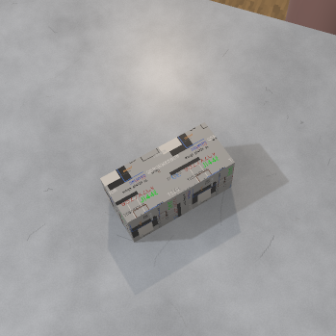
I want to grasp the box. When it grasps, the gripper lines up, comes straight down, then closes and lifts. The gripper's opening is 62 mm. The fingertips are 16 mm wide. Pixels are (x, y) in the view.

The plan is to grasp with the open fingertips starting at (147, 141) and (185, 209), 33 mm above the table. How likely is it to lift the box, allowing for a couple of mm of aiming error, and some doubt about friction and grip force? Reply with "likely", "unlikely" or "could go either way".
likely
